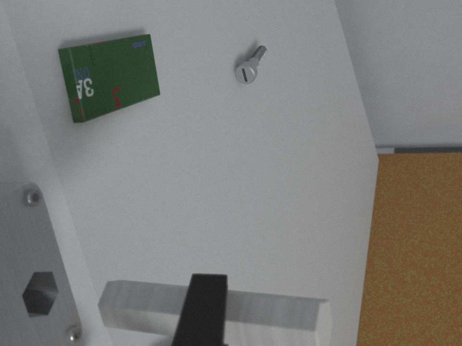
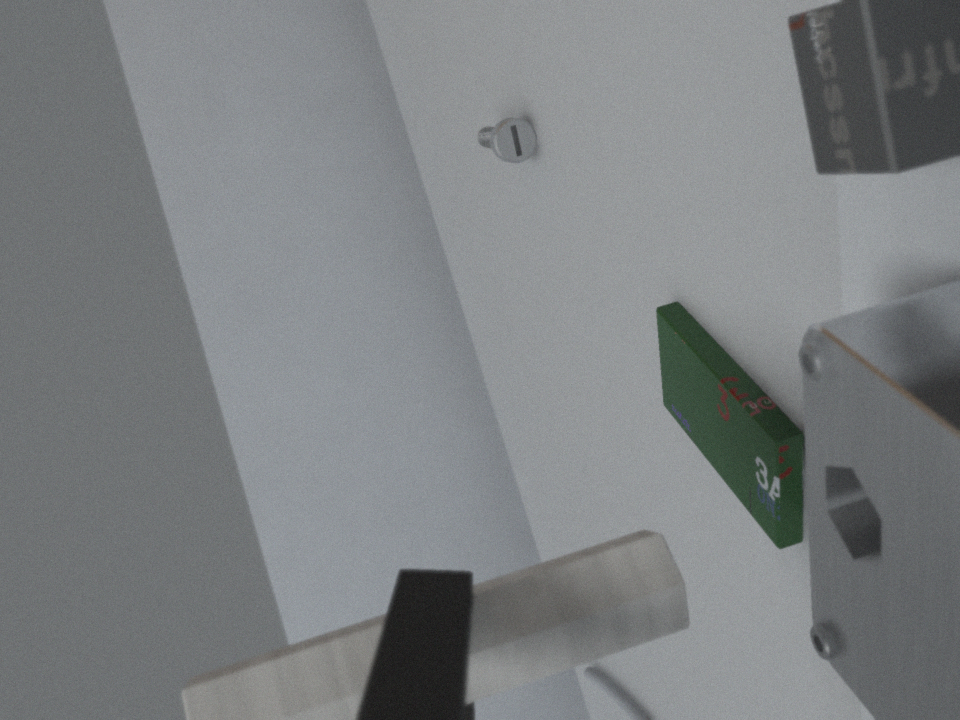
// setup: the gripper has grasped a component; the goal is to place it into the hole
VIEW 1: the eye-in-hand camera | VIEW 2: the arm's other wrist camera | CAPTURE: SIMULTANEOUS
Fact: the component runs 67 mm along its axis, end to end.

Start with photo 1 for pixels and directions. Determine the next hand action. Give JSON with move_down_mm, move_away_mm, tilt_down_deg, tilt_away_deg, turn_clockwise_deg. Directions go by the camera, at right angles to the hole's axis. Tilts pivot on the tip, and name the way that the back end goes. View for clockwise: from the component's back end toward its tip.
{"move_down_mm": 0.1, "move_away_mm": -0.1, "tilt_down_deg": 0, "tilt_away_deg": 0, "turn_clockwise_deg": 1}
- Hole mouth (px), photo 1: (41, 294)
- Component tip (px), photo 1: (112, 302)
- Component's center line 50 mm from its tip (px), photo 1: (262, 320)
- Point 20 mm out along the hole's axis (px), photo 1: (89, 299)
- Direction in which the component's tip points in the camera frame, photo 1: [-0.91, 0.00, 0.42]
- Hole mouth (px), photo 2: (852, 514)
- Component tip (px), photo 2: (668, 576)
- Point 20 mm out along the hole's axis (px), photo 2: (727, 557)
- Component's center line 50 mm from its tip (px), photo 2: (325, 691)
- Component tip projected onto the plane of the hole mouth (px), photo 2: (852, 514)
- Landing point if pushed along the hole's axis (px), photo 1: (41, 293)
